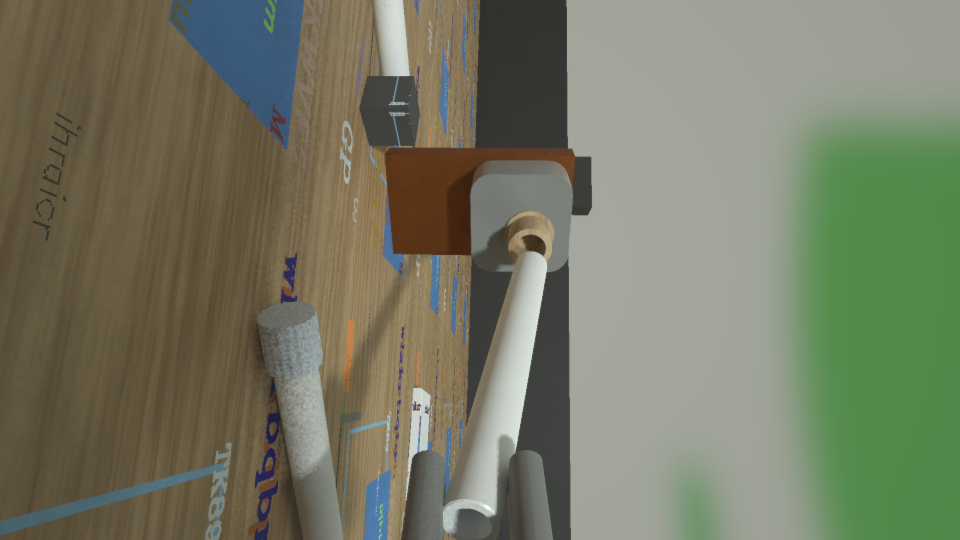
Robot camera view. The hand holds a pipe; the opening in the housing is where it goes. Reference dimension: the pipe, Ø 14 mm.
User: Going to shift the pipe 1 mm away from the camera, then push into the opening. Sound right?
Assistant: Not yet. That move goes the wrong way. Tilt the pipe's rear end 7° right and 3° away from the camera, pivoting on its leading end. Move the pipe 1 mm towards the camera. Then slide it straight in.
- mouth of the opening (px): (530, 248)
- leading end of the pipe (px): (531, 265)
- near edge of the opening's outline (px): (529, 234)
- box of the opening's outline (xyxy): [514, 234, 545, 262]
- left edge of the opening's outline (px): (514, 250)
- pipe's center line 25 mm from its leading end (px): (525, 291)
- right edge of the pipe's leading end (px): (547, 265)
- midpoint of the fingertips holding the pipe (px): (476, 478)
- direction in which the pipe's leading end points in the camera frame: [0.19, -0.42, 0.89]
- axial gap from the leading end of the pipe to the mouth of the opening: 15 mm
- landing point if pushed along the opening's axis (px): (530, 250)
